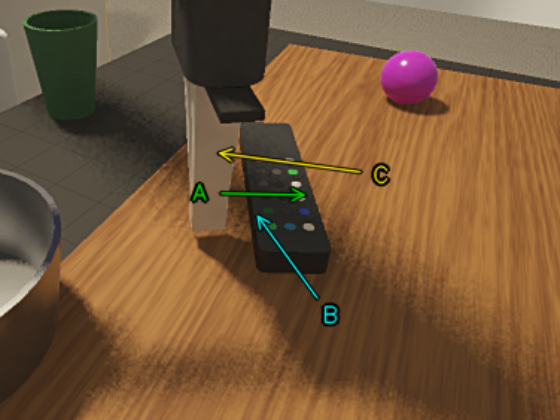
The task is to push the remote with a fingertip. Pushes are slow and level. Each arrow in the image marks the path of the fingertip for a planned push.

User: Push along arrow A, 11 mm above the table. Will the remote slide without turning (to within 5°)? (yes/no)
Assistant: no
